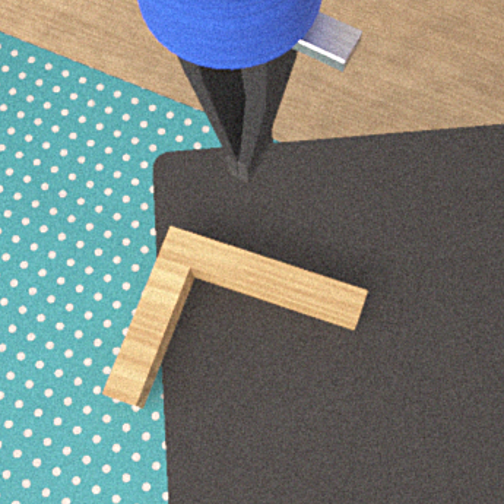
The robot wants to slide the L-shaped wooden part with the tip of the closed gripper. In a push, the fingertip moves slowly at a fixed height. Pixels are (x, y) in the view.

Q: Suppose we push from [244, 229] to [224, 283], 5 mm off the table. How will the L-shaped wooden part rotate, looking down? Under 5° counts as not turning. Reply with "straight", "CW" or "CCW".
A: straight
